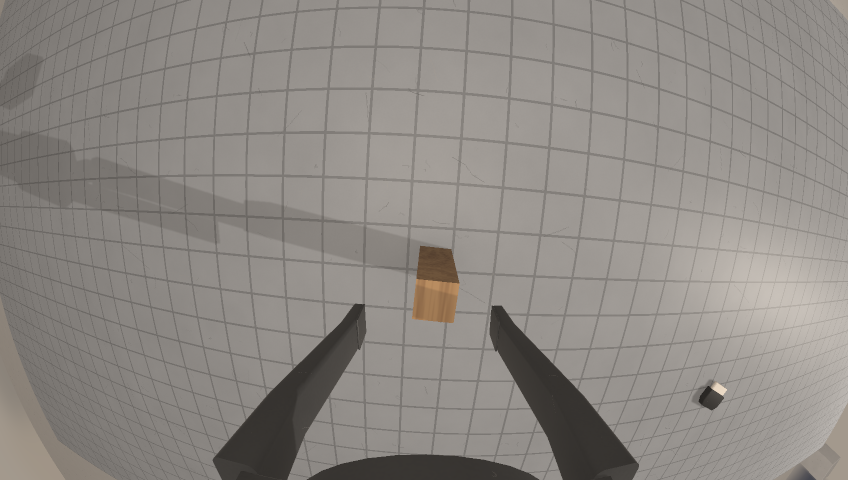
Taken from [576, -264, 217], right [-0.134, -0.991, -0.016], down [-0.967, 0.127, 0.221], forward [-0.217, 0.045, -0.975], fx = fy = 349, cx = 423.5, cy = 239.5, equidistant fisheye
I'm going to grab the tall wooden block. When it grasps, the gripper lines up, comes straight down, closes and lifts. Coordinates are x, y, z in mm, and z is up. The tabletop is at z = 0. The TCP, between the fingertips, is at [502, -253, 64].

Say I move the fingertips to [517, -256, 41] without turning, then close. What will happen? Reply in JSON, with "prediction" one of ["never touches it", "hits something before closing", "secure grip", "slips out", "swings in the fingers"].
{"prediction": "secure grip"}

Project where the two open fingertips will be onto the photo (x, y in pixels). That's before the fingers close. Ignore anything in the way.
[372, 274] and [485, 275]
